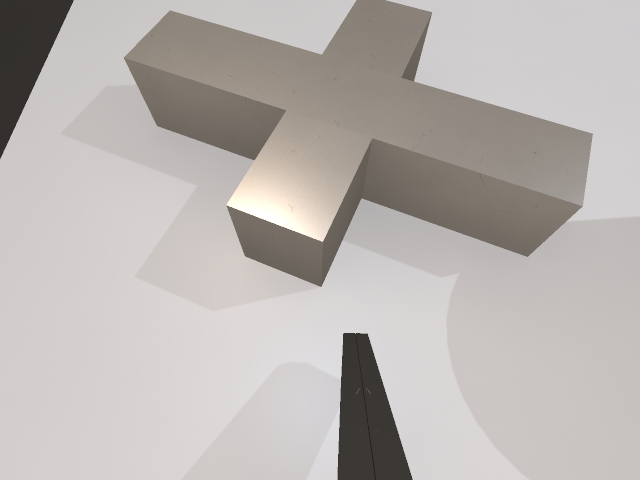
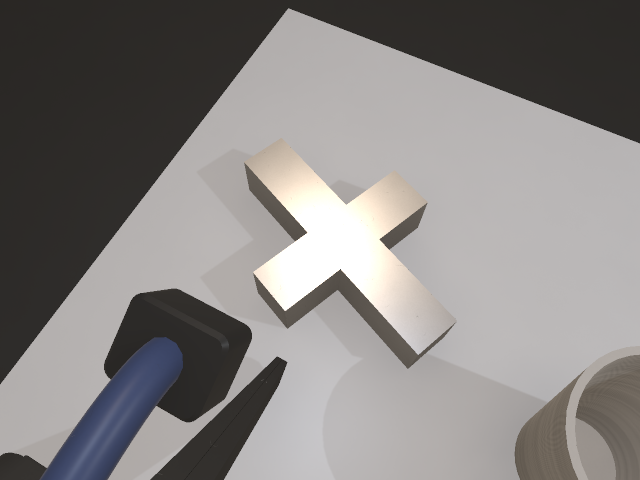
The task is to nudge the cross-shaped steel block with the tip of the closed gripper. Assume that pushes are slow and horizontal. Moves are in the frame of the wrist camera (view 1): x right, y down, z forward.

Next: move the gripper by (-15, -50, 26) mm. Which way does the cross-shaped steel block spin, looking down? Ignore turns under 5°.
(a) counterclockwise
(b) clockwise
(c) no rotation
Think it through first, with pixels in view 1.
The push goes from (353, 354) to (303, 188).
In view 1, it goes mostly up.
The center of mass is at (342, 129). Projected to the push's height, it's at (341, 140).
The push's line passes left of the center of mass.
Pushing up, left of the center of mass, turns it clockwise.
Answer: b
